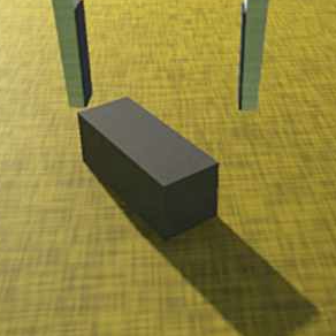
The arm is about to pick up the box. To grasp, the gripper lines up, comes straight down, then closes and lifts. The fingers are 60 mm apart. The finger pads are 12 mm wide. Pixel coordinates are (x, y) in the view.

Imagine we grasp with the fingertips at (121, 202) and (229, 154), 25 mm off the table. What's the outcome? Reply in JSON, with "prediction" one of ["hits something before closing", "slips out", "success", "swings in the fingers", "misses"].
{"prediction": "success"}
